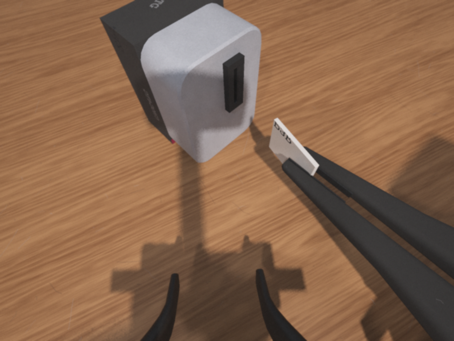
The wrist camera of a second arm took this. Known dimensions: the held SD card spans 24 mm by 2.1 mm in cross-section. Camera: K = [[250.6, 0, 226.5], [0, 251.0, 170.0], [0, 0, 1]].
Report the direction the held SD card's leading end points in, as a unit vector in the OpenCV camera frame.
[-0.49, -0.75, 0.43]
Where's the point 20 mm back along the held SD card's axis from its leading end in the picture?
(295, 160)
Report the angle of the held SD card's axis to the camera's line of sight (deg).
64°
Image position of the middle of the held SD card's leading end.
(272, 133)
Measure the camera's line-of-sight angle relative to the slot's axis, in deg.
59°
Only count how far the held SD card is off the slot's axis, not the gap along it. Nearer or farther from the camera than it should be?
farther
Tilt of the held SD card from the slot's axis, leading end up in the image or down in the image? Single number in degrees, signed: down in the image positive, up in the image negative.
-11
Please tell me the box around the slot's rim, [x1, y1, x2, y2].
[234, 67, 238, 103]
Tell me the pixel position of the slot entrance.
(236, 87)
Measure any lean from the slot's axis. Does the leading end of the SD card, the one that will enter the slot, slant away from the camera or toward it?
away
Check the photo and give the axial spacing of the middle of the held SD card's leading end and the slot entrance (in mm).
31.5 mm
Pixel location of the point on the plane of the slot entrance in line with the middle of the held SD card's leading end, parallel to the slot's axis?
(232, 102)
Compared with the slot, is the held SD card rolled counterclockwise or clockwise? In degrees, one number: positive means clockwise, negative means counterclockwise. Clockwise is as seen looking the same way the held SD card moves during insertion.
0
